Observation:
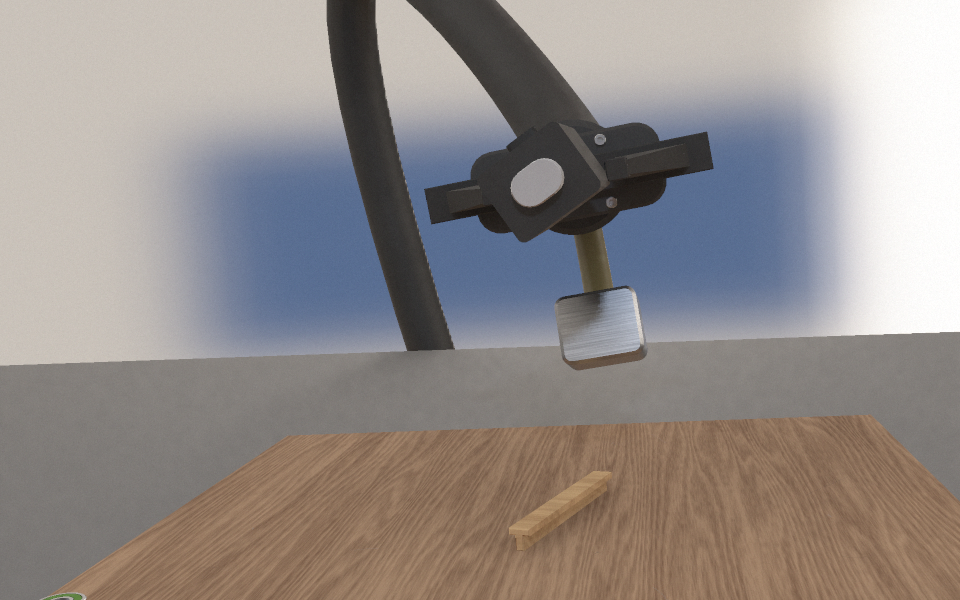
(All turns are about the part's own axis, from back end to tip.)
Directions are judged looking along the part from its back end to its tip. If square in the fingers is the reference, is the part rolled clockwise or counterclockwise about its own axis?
clockwise

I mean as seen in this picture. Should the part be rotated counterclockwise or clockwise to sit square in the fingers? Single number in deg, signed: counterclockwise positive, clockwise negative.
-25

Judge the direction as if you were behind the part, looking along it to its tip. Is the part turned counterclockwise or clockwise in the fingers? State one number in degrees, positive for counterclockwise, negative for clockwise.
-25

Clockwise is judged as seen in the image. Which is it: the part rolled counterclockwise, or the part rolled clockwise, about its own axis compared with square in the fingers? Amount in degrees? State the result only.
counterclockwise, 25 deg
